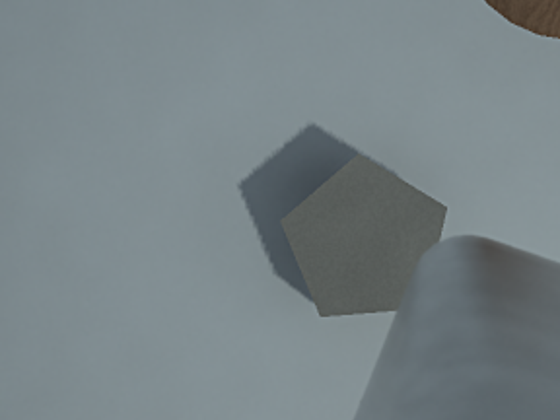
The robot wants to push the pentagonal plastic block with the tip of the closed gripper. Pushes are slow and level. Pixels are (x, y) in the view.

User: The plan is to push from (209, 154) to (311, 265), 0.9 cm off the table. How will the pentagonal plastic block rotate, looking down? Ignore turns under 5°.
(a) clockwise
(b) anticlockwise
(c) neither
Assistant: b
